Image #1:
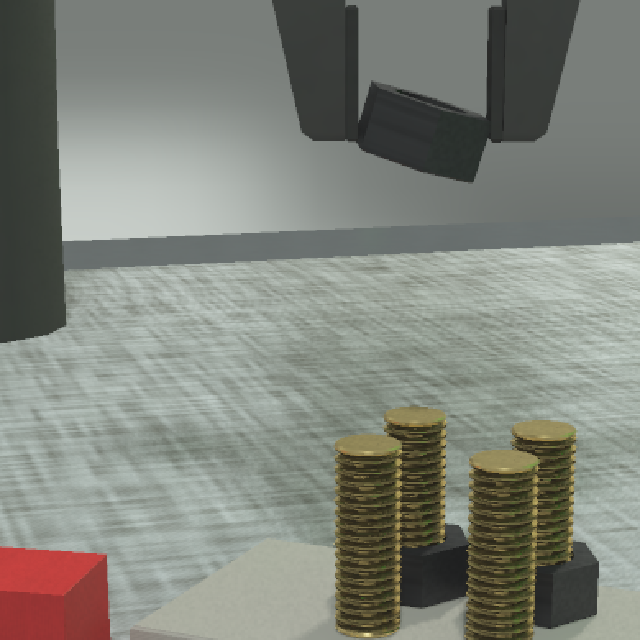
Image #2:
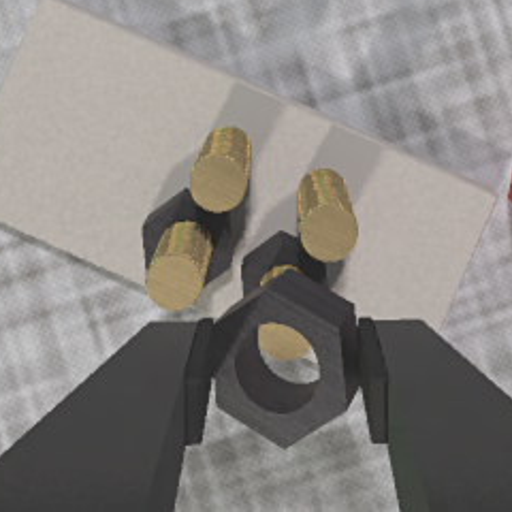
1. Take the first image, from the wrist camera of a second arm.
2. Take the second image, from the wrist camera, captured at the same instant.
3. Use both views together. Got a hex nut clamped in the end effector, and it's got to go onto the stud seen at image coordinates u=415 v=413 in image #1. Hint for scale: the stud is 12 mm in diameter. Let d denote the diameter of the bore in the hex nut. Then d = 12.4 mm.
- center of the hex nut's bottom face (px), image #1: x=412, y=162
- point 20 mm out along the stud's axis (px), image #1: x=416, y=305
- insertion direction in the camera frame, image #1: [-0.01, 0.96, 0.29]
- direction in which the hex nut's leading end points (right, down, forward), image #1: [-0.30, 0.91, 0.28]
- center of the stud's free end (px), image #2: x=285, y=332
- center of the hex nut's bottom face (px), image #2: x=296, y=341
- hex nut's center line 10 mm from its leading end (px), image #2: x=276, y=367
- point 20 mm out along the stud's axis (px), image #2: x=286, y=376
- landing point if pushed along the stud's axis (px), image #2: x=293, y=247
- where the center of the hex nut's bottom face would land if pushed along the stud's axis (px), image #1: x=409, y=438

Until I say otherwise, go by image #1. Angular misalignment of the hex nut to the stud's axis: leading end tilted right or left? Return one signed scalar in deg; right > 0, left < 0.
-17

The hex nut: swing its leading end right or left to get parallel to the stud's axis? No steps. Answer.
right

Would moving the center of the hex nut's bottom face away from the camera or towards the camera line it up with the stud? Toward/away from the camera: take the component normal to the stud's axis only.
away

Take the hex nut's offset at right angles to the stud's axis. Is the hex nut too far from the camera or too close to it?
Too close to the camera, by 17 mm.
